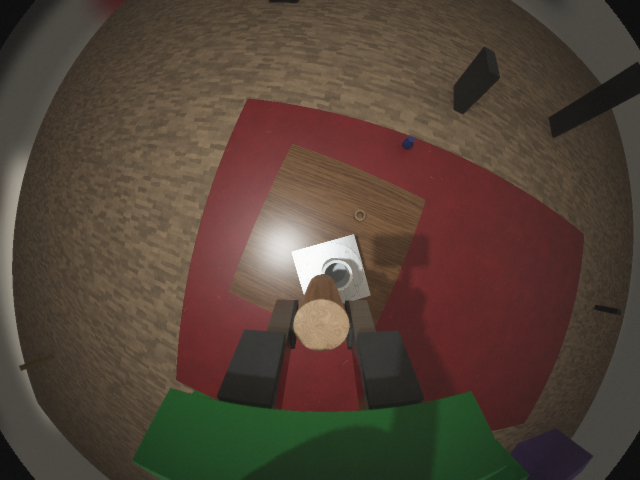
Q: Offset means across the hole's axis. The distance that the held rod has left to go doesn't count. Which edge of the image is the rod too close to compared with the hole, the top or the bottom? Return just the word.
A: bottom
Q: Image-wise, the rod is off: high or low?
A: Low
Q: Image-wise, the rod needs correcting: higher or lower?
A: Higher
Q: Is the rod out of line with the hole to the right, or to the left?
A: left
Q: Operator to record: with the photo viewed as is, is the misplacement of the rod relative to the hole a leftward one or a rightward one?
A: Leftward
